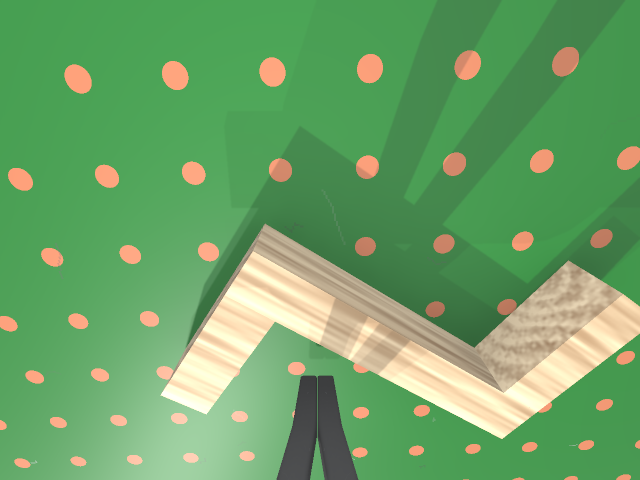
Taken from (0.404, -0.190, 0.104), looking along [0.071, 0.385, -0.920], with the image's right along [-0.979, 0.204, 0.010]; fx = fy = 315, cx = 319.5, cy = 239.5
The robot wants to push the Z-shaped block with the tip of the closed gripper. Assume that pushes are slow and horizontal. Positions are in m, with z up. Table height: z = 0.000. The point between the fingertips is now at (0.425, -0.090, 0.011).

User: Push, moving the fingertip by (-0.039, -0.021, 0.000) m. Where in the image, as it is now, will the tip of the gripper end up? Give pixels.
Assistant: (408, 326)

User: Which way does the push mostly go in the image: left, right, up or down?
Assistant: right

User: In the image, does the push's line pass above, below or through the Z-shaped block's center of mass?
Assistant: Through it

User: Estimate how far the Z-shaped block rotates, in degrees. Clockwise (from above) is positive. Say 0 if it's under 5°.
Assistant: 0

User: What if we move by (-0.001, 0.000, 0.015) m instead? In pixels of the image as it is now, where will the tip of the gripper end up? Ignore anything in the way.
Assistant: (320, 417)
